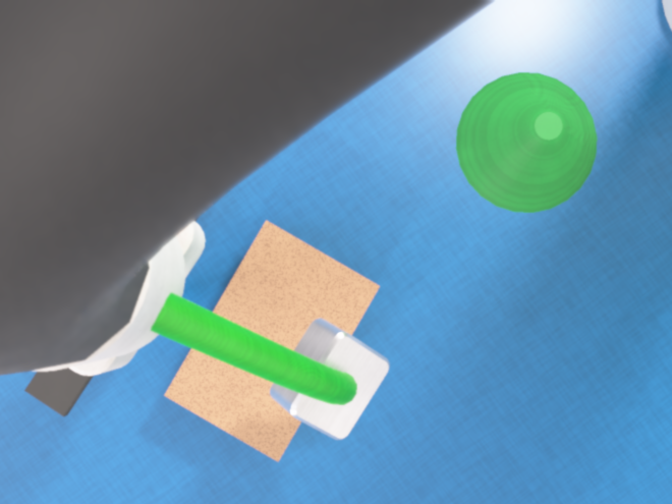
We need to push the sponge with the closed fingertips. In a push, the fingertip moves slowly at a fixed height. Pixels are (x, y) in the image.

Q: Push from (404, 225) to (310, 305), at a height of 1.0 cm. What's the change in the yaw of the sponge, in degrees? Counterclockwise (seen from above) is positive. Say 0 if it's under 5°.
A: 0
